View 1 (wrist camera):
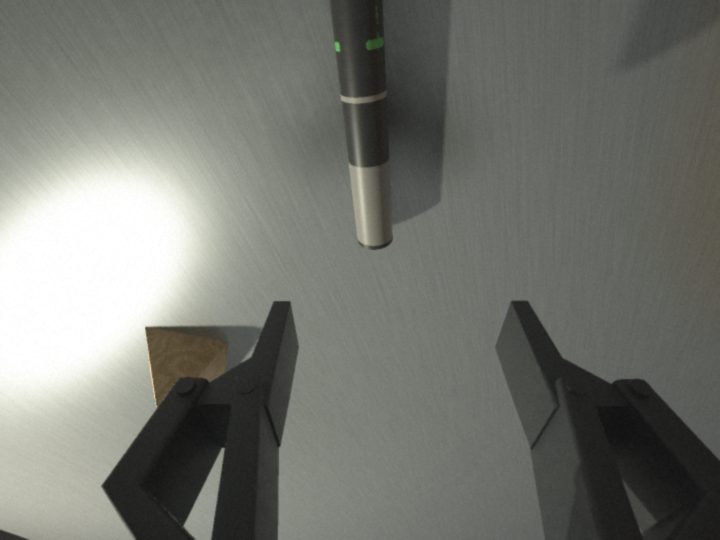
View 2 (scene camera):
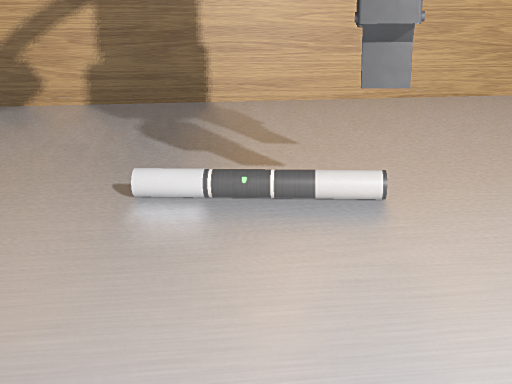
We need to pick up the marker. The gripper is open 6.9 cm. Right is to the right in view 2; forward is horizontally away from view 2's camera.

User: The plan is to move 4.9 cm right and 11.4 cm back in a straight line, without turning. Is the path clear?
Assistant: Yes
